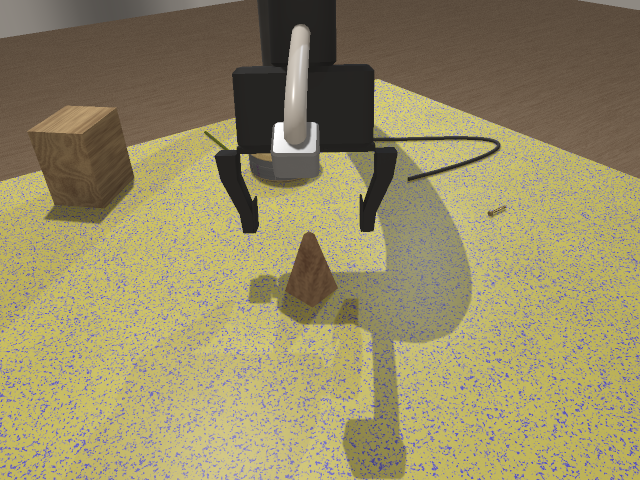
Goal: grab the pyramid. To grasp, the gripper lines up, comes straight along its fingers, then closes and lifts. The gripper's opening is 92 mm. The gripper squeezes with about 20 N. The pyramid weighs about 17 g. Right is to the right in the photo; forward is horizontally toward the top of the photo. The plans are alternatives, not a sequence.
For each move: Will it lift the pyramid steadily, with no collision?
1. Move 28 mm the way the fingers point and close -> No
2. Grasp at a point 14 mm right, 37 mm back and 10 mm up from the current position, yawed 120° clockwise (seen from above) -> No
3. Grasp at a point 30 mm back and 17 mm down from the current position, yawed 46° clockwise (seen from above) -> Yes
